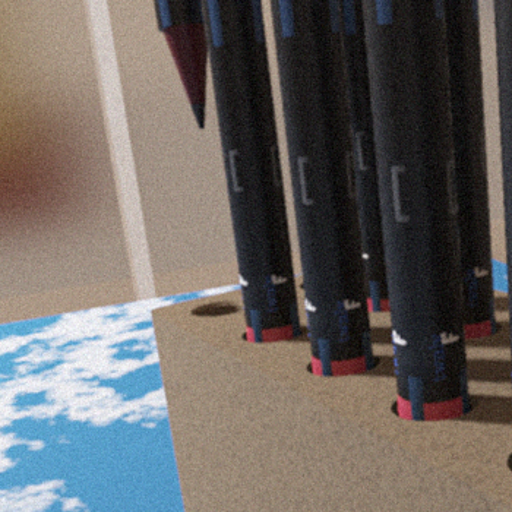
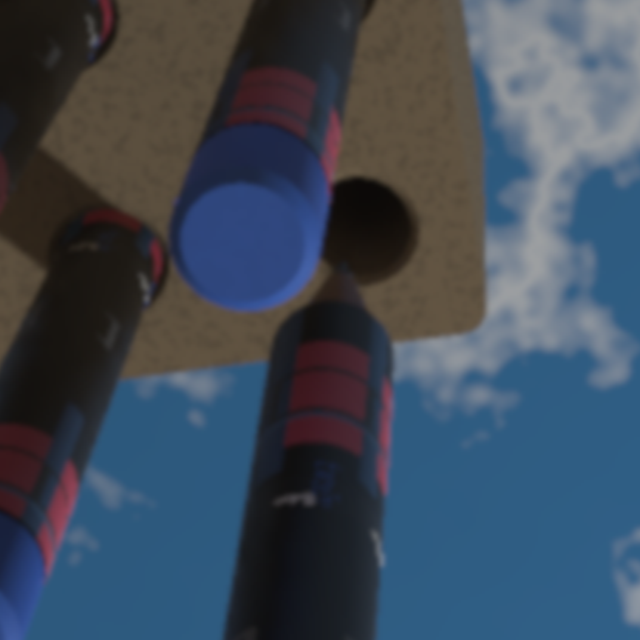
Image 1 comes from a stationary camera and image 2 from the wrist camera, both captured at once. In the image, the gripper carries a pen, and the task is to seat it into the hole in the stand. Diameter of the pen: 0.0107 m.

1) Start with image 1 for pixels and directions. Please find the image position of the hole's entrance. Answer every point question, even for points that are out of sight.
[220, 308]

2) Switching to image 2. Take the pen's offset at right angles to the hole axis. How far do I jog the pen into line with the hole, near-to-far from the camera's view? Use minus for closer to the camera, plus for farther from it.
+7.7 mm

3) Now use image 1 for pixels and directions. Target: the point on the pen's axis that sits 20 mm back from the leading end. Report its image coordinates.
[185, 26]

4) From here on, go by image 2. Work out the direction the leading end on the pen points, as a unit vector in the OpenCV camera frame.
[-0.07, -0.48, 0.88]

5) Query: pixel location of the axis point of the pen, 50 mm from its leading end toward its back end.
[313, 522]

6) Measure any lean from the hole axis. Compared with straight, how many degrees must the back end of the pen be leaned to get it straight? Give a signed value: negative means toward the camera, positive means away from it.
-6°

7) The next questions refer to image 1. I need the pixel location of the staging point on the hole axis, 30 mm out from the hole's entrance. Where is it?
[200, 173]

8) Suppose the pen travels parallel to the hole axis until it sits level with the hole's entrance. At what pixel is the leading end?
[229, 316]

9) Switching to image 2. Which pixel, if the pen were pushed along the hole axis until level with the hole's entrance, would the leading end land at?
[358, 158]

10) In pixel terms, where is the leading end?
[342, 267]

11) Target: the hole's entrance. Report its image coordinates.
[358, 228]

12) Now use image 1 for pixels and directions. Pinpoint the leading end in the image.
[202, 129]

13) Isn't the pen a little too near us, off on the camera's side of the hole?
Yes

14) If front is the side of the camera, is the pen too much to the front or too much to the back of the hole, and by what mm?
Too much to the front, 7.6 mm.
